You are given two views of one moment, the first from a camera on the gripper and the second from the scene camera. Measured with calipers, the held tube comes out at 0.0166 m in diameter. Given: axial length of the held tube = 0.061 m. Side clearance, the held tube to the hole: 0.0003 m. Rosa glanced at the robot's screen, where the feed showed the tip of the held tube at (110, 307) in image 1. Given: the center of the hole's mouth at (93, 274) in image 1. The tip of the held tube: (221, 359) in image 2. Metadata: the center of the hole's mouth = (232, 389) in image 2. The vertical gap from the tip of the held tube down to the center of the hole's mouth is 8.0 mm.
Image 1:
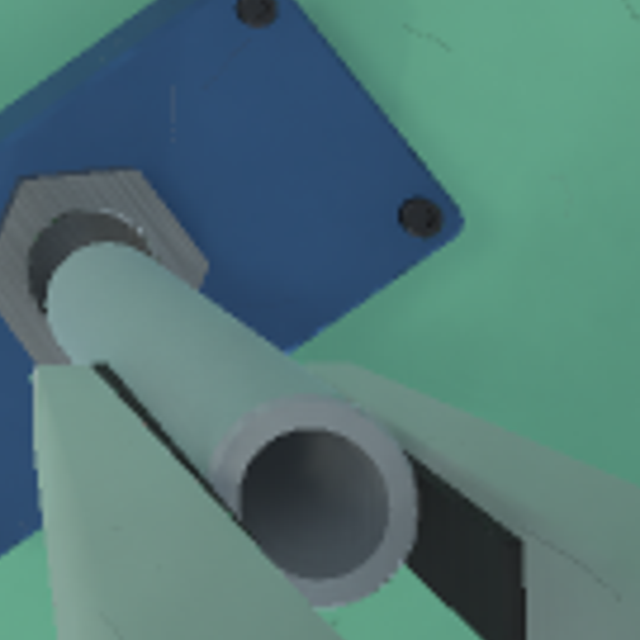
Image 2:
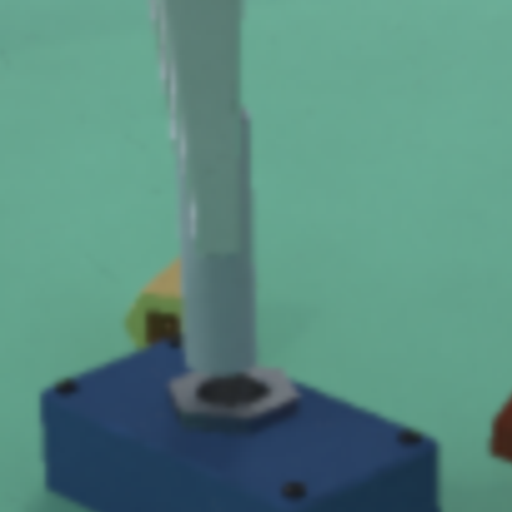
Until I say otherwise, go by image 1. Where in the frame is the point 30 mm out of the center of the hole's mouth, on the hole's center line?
(148, 334)
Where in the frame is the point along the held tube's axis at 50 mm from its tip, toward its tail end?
(261, 452)
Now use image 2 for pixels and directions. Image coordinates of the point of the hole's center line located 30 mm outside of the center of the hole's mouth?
(227, 269)
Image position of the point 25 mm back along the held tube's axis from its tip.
(217, 260)
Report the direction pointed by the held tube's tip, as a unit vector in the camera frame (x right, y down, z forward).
[0.04, 0.92, 0.38]
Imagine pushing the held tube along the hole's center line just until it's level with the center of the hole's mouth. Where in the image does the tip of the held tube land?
(222, 391)
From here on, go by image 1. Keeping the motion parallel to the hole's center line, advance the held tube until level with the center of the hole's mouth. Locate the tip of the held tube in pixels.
(97, 292)
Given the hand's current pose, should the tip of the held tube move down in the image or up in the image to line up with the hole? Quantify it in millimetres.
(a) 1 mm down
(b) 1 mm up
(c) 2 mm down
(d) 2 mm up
d
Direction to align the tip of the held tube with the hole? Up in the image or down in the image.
up
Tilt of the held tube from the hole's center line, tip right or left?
left
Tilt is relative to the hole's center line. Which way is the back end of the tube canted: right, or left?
It's canted right.
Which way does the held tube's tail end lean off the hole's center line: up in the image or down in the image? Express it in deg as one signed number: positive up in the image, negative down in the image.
0
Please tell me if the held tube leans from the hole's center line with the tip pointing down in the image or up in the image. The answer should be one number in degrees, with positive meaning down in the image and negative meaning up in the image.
0
